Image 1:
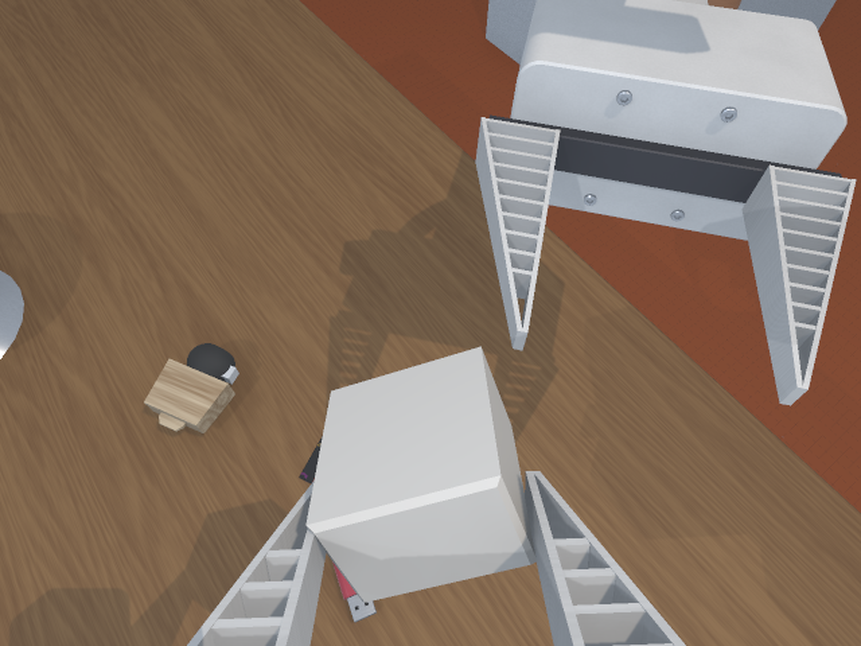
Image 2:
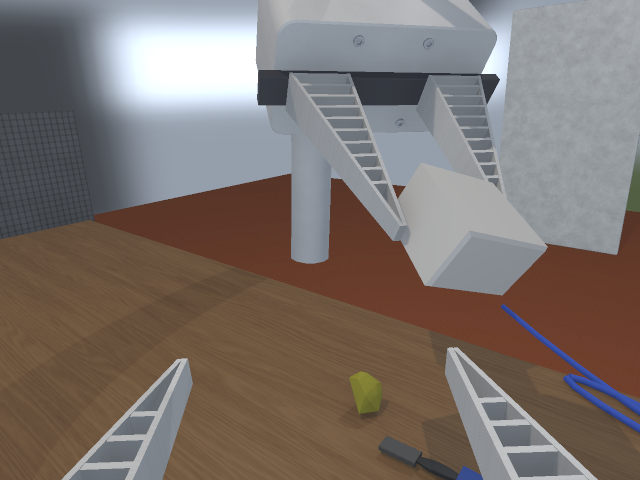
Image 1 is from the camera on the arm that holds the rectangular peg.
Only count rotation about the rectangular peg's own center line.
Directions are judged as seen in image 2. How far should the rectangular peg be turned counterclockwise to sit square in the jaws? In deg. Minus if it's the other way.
18
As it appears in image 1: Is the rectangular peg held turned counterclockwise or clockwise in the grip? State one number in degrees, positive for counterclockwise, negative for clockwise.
18
